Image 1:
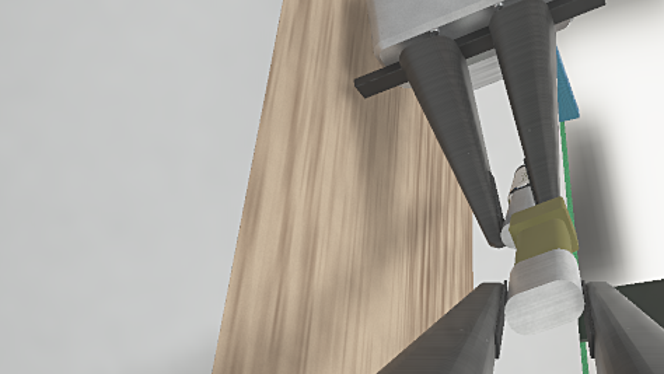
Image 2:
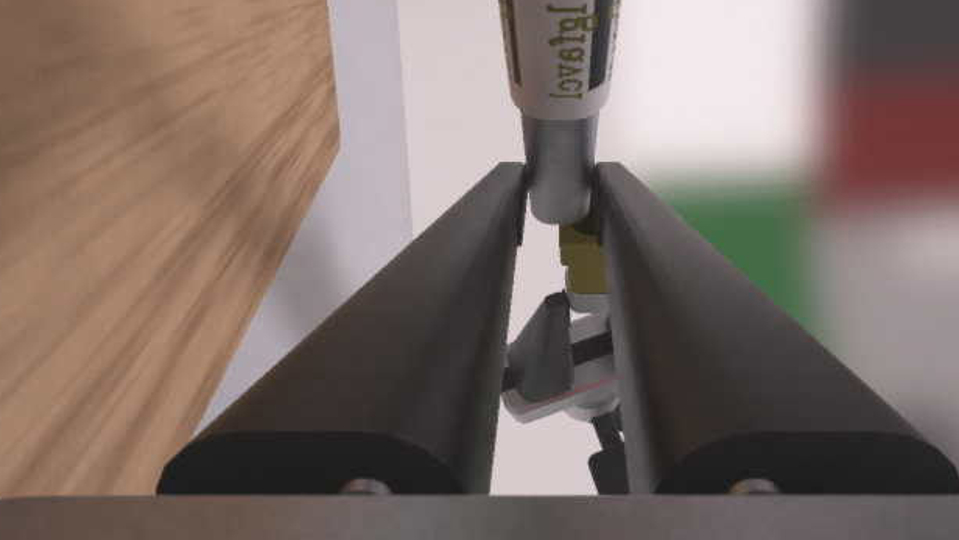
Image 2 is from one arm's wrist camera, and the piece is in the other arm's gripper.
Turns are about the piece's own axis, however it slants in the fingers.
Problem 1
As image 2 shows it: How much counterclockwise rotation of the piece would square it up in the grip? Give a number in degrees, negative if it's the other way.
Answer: 20
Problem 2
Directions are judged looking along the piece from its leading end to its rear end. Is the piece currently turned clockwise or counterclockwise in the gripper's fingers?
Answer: clockwise
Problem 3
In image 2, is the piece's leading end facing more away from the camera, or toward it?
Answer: toward
